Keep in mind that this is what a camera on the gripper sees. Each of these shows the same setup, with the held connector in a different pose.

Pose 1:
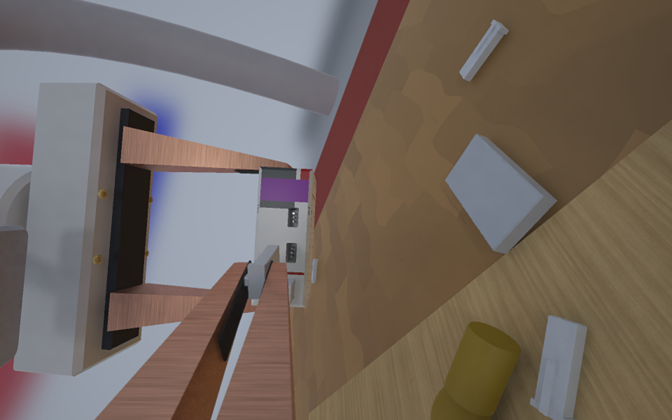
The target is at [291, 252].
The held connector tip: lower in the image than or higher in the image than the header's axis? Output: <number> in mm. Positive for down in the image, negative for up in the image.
-1.4
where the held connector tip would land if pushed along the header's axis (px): [283, 249]
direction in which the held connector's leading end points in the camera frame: [-0.02, -0.13, 0.99]

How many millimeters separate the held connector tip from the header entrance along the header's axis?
Hard to tell from nearly end-on: probably 26 to 42 mm. A look from the side would help.

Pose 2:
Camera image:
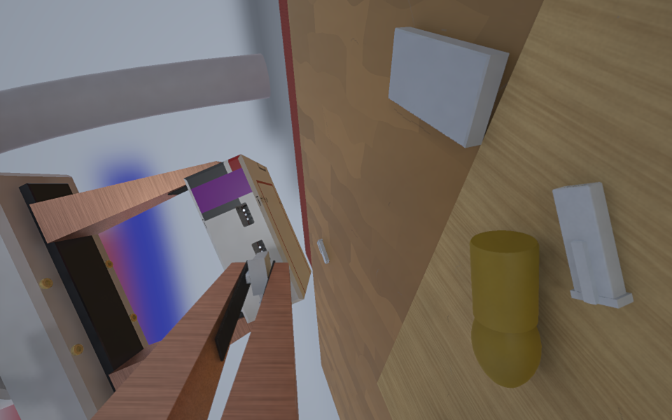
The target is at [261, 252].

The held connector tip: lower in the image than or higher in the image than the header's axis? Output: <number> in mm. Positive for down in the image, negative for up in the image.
2.6
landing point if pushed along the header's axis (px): [269, 258]
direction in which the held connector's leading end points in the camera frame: [-0.16, 0.02, 0.99]
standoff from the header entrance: 10.0 mm

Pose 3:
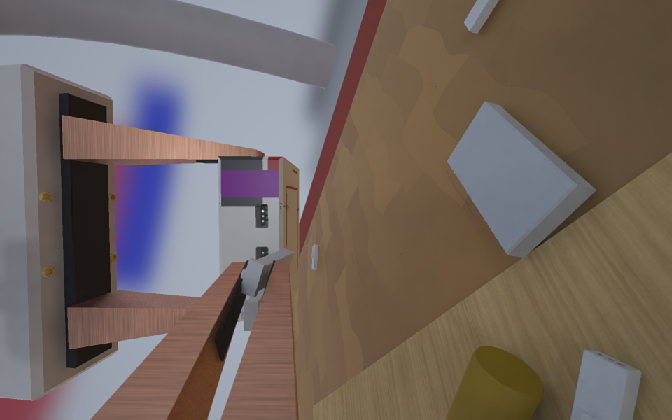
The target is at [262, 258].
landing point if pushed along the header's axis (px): [287, 258]
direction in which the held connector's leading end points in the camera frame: [0.21, -0.03, 0.98]
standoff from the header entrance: 4.7 mm

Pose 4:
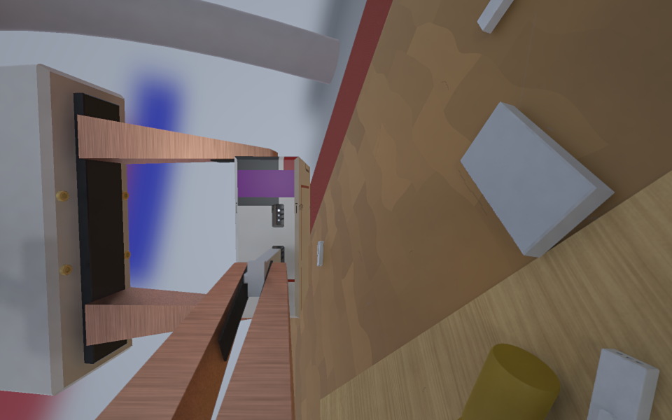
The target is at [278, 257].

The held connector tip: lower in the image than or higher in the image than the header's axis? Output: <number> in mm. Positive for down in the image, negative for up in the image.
-0.2
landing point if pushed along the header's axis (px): [278, 256]
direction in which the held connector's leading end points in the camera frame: [0.01, -0.04, 1.00]
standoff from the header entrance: 6.4 mm

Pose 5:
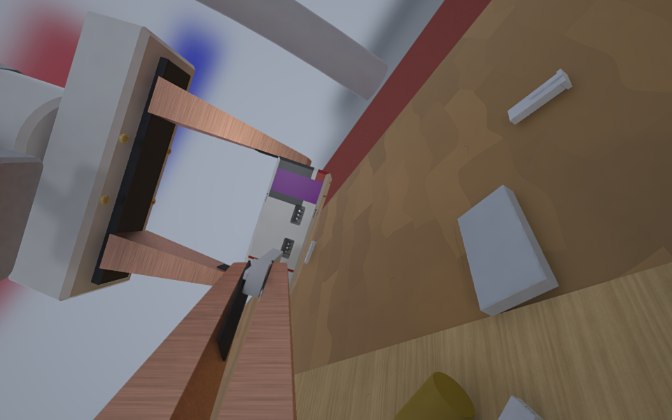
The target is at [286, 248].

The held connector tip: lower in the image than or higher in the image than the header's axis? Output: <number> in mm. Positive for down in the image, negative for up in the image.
0.0
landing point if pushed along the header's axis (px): [286, 248]
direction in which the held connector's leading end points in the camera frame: [0.00, -0.03, 1.00]

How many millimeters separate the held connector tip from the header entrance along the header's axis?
Hard to tell from nearly end-on: probably 27 to 43 mm. A look from the side would help.

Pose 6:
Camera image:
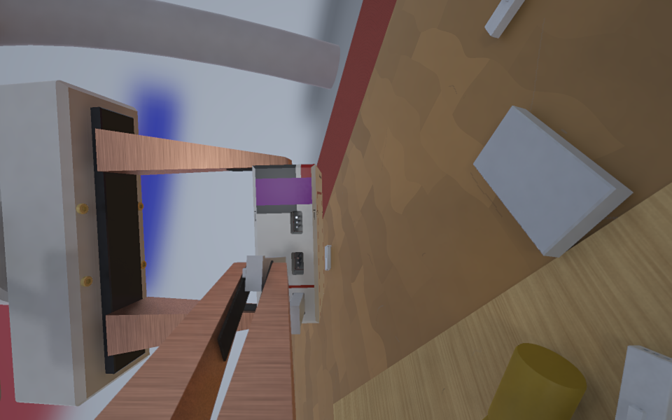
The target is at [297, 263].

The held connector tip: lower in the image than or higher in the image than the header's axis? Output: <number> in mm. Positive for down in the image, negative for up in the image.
-0.2
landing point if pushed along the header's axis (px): [284, 263]
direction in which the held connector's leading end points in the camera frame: [0.10, 0.13, 0.99]

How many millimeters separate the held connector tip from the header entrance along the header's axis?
Hard to tell from nearly end-on: probably 6 to 21 mm. A look from the side would help.

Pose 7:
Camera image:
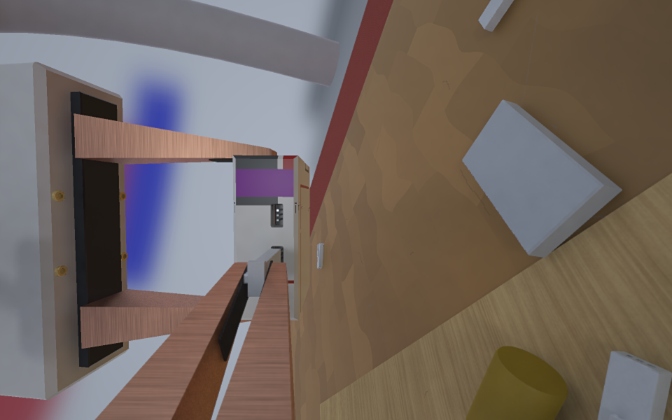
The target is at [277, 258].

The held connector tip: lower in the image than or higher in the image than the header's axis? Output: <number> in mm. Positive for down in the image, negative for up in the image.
0.0
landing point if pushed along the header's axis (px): [277, 258]
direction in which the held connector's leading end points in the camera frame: [0.01, -0.04, 1.00]
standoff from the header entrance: 4.0 mm
